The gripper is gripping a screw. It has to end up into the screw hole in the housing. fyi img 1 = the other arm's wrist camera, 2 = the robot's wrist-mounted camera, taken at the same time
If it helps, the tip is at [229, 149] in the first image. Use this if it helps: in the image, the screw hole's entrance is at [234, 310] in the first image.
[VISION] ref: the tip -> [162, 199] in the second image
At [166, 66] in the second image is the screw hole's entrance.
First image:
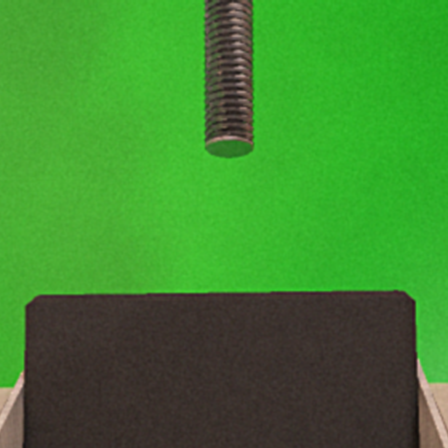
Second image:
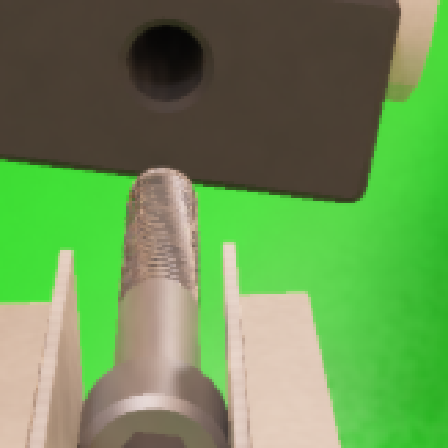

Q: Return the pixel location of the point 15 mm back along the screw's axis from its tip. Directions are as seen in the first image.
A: [228, 28]
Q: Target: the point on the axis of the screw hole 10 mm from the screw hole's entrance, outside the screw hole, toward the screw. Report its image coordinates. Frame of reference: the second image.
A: [165, 98]
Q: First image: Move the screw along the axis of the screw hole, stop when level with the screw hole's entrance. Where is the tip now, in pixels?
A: [230, 321]
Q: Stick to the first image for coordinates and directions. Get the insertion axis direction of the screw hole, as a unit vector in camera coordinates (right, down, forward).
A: [0.01, 0.99, -0.11]
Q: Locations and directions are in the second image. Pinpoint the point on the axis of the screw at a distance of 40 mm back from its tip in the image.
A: [154, 432]
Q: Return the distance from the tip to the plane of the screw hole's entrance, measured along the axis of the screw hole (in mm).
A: 21 mm
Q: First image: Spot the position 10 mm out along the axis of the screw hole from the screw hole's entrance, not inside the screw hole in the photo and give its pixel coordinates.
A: [233, 221]
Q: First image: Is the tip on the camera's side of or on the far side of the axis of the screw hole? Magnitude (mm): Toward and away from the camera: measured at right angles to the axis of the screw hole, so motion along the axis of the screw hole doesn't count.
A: Far side, 5 mm
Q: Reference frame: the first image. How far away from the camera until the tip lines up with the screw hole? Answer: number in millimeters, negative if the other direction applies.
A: -5
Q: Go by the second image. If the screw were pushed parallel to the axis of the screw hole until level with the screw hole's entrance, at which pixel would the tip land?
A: [164, 122]
